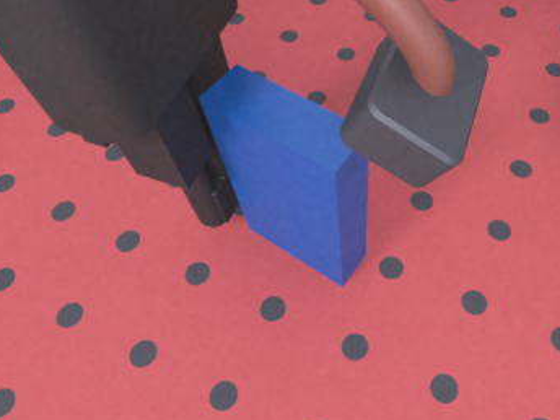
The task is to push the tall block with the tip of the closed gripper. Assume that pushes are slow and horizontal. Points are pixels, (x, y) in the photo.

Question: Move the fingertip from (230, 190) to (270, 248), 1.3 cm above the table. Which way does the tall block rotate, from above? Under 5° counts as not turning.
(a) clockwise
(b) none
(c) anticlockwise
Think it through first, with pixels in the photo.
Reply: In the photo, it goes mostly down.
The center of mass is at (296, 190). Projected to the push's height, it's at (304, 231).
The push's line passes left of the center of mass.
Pushing down, left of the center of mass, turns it counterclockwise.
Answer: c
